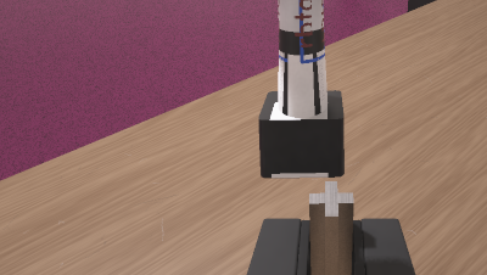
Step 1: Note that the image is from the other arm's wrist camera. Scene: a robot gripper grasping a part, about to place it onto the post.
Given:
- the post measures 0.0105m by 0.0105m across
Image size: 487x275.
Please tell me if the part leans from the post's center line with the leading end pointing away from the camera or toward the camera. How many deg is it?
15° toward

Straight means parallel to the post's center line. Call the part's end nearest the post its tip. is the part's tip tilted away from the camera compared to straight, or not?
no

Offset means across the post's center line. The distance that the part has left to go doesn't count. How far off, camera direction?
4.8 mm too close to the camera.

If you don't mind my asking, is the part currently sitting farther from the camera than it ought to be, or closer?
closer

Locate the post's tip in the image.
[331, 198]

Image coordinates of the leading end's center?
[304, 158]

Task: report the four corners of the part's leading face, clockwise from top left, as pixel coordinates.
[270, 141], [341, 140], [344, 177], [259, 179]

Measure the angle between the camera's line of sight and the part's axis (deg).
63

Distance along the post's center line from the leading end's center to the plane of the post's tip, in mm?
16.8 mm

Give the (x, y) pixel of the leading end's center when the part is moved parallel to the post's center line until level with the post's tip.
[305, 215]

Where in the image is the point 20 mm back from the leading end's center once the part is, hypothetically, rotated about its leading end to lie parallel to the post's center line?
[301, 78]

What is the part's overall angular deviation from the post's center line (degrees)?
15
